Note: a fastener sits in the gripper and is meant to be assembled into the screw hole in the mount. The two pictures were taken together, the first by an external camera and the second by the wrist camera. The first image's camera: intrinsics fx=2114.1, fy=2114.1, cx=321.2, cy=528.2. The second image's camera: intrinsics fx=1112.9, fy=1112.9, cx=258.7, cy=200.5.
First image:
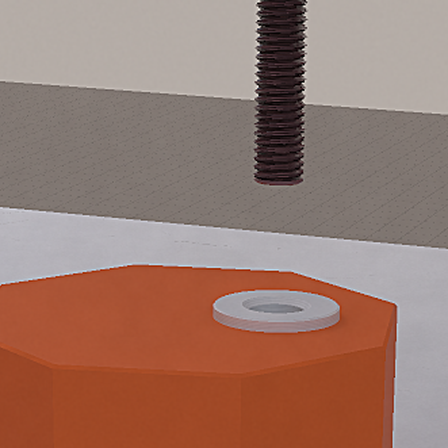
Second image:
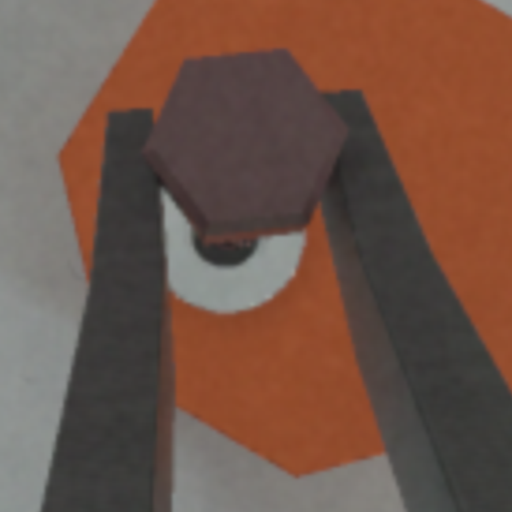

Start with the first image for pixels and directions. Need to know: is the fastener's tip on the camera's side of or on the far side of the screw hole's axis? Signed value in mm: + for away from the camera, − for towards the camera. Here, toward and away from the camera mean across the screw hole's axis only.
0
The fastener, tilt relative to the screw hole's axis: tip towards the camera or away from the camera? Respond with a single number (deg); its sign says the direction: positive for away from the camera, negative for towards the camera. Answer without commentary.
0
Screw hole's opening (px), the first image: (276, 304)
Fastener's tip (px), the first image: (278, 181)
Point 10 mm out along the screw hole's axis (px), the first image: (277, 263)
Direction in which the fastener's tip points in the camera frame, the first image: [-0.03, 0.94, 0.34]
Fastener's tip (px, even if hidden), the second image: (230, 214)
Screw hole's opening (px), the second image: (225, 232)
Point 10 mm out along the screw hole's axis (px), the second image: (227, 226)
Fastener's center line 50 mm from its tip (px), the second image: (241, 165)
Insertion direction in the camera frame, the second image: [-0.05, 0.13, 0.99]
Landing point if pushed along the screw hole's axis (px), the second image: (226, 232)
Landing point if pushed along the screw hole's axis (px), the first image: (276, 304)
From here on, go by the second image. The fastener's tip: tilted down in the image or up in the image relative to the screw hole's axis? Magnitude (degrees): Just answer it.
0 deg
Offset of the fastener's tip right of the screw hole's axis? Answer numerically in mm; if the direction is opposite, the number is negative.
0
